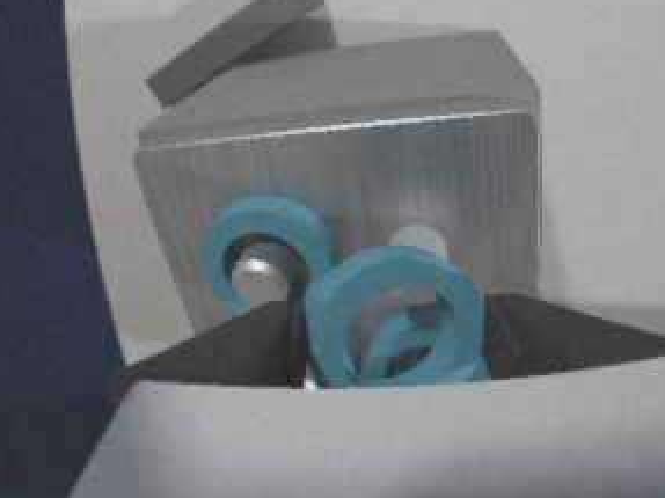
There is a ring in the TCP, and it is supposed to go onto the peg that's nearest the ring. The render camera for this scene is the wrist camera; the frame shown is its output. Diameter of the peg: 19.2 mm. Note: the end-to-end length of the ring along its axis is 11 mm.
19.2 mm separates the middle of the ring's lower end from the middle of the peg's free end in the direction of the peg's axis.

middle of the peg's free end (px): (414, 284)
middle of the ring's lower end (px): (388, 327)
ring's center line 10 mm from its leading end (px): (401, 342)
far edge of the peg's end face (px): (411, 304)
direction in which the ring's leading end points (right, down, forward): [-0.28, -0.10, 0.96]
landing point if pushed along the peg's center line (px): (394, 285)

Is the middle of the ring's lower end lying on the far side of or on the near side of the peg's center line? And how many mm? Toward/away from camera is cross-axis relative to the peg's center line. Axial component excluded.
1.2 mm to the far side

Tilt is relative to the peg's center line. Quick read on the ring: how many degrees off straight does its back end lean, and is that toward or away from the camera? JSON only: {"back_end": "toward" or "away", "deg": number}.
{"back_end": "toward", "deg": 20}

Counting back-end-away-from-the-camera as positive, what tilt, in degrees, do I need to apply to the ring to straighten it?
20 degrees

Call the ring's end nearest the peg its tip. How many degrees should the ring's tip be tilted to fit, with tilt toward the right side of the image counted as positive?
23°

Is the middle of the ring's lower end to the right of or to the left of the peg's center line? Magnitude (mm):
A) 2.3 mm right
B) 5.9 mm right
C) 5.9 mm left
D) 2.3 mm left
C
